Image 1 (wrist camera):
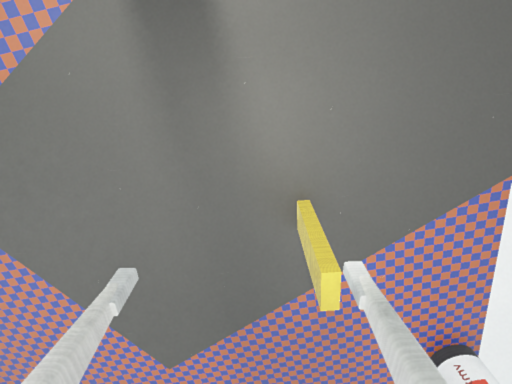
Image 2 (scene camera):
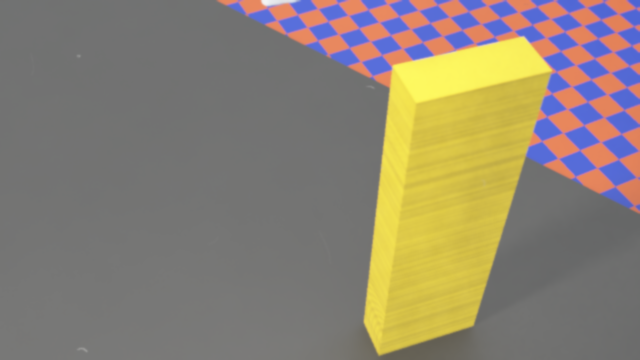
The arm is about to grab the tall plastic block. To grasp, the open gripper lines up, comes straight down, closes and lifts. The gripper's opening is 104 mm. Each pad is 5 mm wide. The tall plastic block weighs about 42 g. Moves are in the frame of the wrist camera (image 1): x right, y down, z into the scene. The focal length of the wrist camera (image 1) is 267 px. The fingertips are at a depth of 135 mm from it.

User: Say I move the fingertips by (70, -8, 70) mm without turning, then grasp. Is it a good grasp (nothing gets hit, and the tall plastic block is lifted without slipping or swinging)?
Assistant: No

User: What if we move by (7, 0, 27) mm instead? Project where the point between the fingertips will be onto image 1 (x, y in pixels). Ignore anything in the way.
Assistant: (254, 257)

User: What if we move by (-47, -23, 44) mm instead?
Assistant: (173, 217)

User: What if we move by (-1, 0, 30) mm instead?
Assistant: (240, 256)

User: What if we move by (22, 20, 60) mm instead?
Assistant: (274, 273)
